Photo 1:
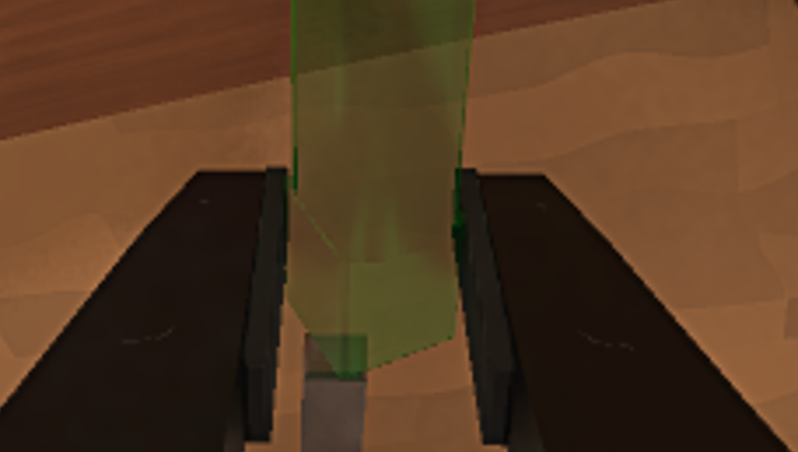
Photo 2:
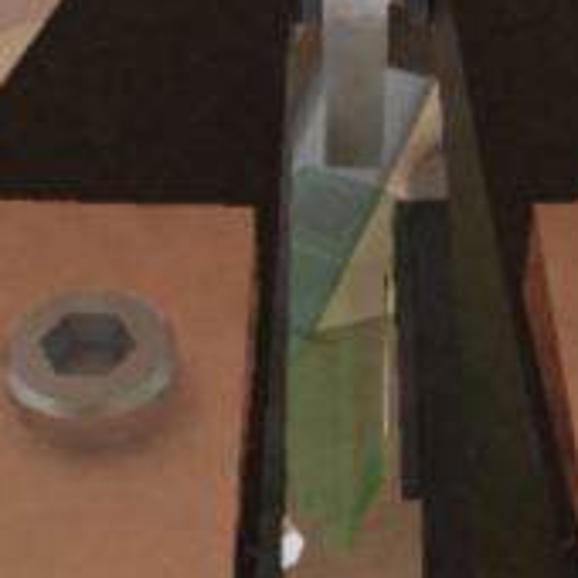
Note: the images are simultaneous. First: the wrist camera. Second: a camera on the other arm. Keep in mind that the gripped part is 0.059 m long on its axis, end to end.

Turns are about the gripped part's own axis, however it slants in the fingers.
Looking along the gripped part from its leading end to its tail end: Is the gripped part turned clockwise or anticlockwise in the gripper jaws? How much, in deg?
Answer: Clockwise, 27.6°
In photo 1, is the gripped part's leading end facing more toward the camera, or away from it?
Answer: Away
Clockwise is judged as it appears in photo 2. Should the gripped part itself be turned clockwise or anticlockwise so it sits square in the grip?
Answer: Anticlockwise
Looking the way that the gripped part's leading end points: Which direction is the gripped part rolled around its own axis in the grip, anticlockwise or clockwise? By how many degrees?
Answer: Anticlockwise, 27.6°
